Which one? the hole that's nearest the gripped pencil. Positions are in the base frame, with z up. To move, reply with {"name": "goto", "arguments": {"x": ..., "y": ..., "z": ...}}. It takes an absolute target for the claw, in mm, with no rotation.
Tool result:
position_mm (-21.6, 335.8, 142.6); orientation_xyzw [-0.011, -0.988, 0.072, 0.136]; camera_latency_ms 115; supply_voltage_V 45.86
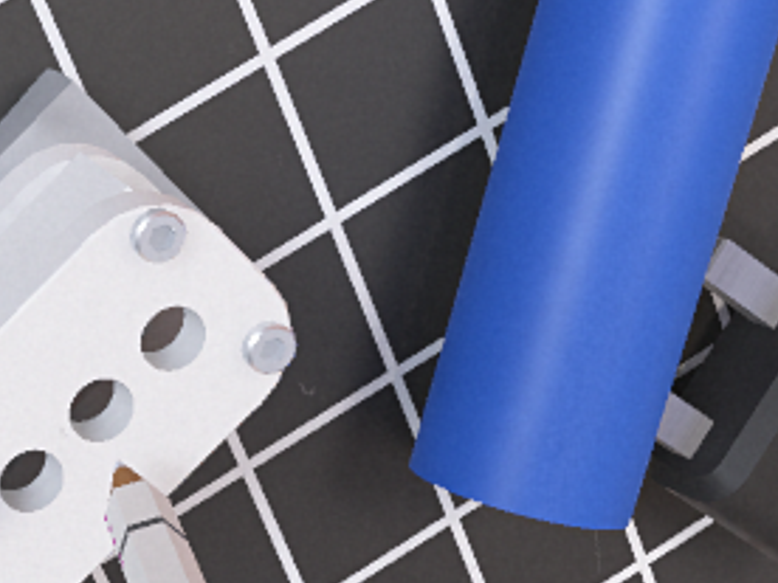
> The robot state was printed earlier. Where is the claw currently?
(-21.6, 335.8, 142.6)
